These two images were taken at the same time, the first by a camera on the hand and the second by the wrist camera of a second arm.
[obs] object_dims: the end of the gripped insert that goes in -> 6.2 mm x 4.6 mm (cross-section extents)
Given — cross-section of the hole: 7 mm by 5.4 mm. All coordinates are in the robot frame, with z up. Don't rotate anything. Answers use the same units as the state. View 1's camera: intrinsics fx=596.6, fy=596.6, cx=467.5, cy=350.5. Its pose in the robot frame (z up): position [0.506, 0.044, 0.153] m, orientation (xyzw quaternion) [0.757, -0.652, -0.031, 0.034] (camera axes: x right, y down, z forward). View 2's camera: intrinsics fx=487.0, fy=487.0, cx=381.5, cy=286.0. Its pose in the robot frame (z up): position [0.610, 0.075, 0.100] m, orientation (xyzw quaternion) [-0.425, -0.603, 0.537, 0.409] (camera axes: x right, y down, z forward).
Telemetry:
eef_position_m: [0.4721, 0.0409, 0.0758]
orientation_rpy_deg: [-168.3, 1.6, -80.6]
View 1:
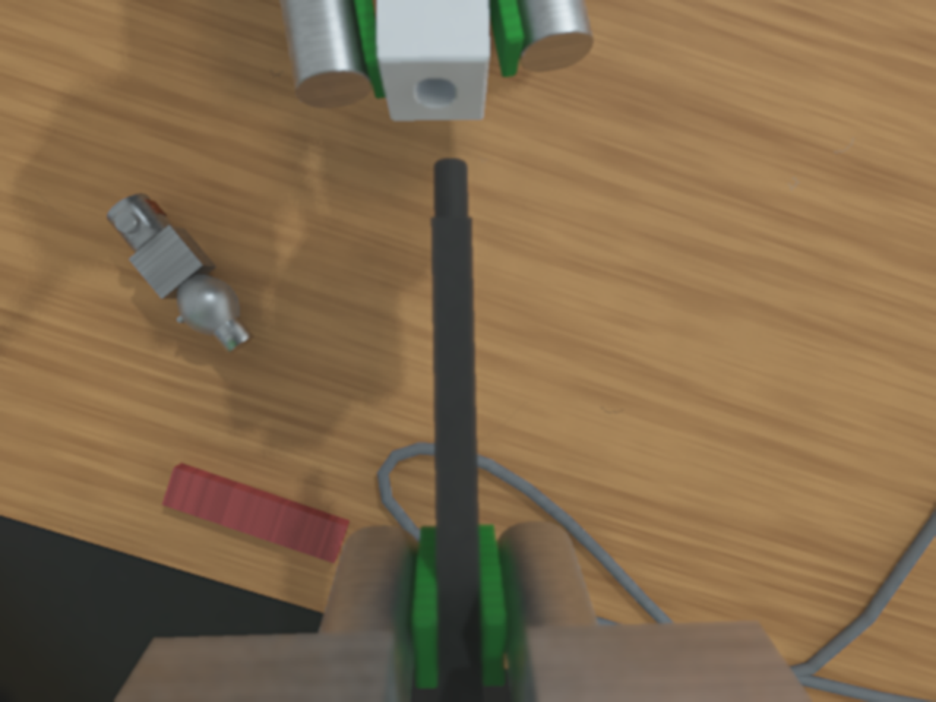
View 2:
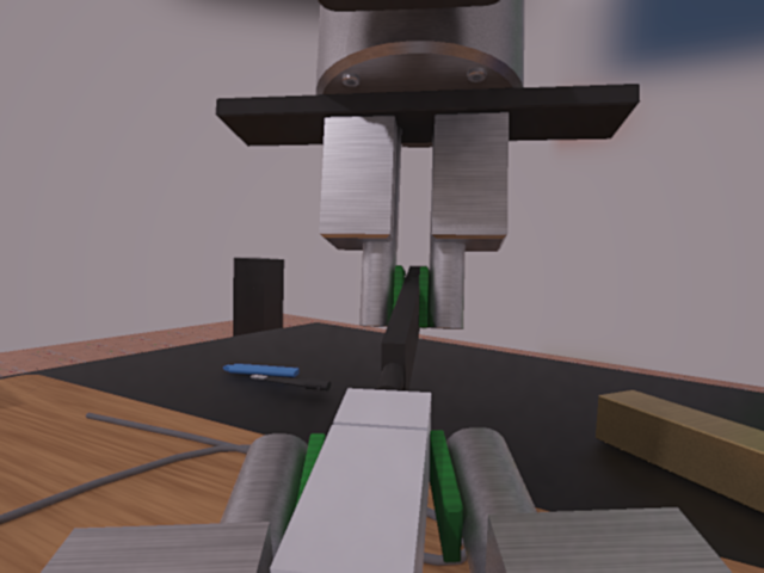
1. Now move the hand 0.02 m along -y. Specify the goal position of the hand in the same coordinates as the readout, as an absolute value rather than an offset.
[0.4721, 0.0209, 0.0758]

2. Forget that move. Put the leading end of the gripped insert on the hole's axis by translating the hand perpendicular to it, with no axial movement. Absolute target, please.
[0.4718, 0.0427, 0.0759]
